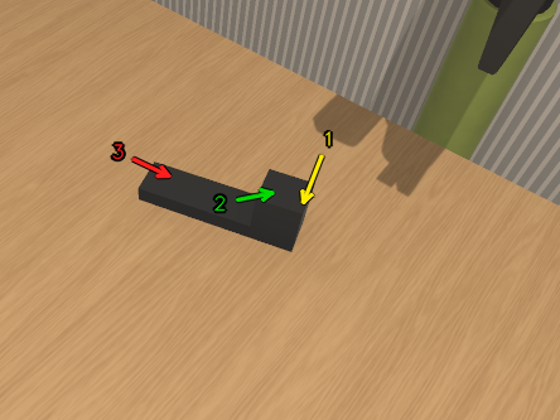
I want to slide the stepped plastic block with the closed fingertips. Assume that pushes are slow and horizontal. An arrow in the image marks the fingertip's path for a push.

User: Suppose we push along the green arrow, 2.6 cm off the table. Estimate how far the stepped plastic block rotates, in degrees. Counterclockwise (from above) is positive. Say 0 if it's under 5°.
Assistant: 0
